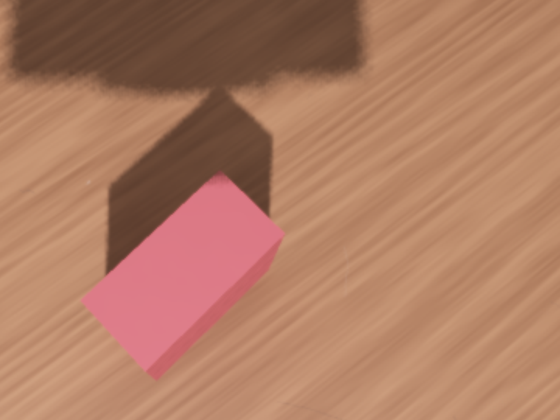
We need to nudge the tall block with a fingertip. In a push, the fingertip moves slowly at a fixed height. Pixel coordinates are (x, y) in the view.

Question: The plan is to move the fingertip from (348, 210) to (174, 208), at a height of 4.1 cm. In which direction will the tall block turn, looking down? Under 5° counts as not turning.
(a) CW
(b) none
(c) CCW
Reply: c
